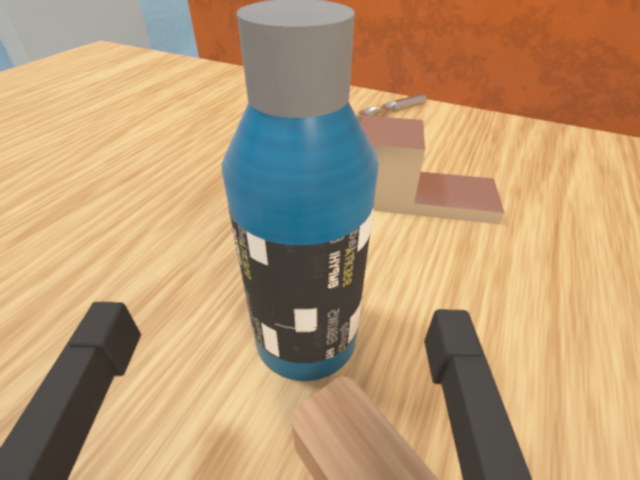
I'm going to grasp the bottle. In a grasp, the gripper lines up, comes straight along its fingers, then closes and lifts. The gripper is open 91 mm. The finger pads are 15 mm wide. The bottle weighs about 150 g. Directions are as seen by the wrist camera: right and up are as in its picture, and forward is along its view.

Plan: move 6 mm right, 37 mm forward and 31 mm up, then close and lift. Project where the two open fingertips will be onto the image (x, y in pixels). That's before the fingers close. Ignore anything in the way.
(193, 224) and (417, 228)

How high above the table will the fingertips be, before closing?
56 mm

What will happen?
It's held firmly, and lifts cleanly.

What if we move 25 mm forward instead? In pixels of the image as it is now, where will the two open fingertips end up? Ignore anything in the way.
(166, 305) and (409, 310)

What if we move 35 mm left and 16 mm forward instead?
(56, 309) and (314, 315)

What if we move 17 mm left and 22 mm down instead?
(78, 388) and (371, 396)

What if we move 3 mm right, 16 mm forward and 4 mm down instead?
(165, 320) and (423, 326)

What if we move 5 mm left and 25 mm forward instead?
(154, 305) and (396, 310)

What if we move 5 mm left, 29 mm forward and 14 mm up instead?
(159, 267) and (394, 272)

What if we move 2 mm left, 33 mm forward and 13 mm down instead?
(171, 333) and (400, 339)
